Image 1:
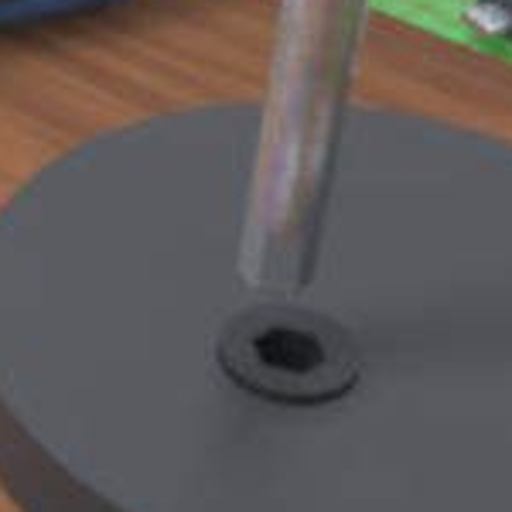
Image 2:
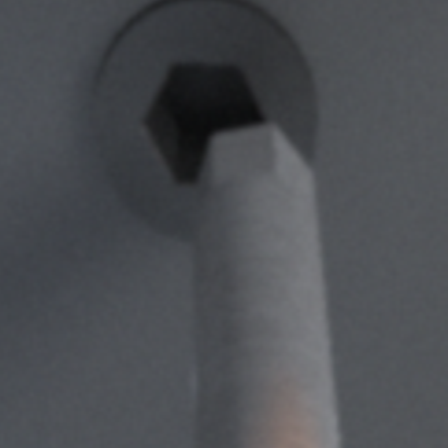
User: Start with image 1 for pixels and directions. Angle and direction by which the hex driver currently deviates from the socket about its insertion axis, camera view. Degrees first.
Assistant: 12° counterclockwise
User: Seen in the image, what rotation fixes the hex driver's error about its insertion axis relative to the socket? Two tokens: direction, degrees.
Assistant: clockwise 12
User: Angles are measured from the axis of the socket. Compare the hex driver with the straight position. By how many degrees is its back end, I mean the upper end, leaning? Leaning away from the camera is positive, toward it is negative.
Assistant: +2°
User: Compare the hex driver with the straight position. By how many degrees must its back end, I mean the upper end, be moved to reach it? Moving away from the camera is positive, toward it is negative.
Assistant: -2°
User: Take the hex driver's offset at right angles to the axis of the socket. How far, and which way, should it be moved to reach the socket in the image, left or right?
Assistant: 3.8 mm right
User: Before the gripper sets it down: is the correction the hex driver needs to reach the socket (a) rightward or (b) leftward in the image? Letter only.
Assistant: a
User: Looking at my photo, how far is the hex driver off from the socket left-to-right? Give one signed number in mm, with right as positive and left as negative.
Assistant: -3.8 mm
